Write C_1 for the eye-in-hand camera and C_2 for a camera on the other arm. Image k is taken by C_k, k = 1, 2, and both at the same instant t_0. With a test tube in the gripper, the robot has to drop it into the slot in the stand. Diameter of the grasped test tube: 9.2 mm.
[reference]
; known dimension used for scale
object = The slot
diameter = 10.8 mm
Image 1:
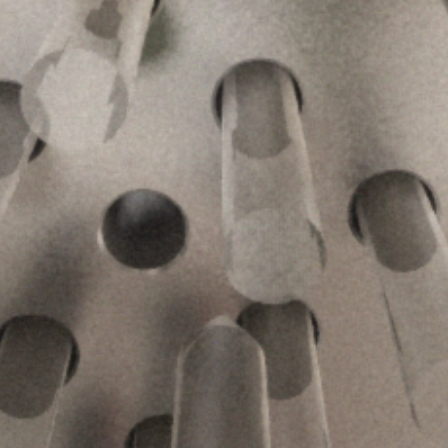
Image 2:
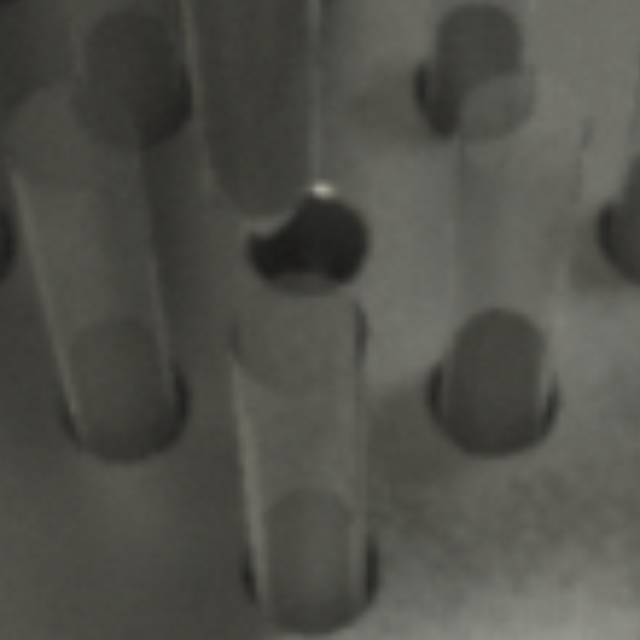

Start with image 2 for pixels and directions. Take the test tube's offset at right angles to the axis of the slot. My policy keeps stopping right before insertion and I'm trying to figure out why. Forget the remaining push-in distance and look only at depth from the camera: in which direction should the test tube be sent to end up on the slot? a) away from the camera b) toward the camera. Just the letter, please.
a

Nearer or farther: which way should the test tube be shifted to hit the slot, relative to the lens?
Farther

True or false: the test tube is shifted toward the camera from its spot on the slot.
True

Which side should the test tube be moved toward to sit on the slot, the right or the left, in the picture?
right

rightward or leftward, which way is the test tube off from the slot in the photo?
leftward
